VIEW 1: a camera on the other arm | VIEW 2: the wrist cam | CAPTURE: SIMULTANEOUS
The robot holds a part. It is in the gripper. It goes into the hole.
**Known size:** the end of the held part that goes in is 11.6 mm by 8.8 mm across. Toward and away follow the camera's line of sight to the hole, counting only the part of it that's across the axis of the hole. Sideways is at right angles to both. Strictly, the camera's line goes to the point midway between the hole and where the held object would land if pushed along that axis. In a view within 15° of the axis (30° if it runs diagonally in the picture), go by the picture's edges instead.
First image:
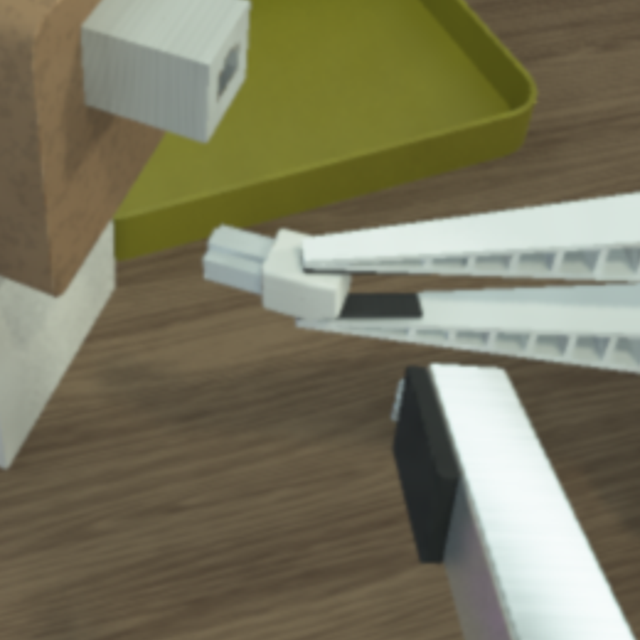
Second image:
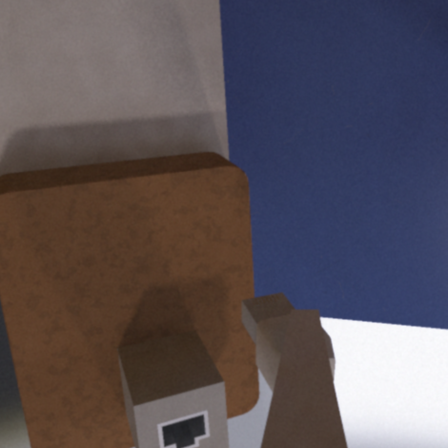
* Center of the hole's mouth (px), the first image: (228, 71)
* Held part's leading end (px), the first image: (212, 251)
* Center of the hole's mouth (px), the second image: (184, 430)
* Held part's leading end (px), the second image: (261, 306)
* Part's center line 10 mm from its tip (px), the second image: (275, 326)
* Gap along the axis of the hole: 6 mm
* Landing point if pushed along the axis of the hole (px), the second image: (253, 296)
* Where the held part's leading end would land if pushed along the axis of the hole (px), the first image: (188, 242)
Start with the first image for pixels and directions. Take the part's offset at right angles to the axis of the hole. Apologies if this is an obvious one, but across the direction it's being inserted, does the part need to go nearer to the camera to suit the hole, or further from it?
nearer
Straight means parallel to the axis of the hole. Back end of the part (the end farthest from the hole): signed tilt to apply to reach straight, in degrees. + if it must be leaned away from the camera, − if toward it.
4°
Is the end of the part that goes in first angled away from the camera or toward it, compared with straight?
away
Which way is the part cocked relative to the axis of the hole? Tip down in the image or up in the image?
Down
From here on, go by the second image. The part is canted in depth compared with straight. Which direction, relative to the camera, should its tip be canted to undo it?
Away from the camera
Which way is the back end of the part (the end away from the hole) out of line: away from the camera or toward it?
Away from the camera
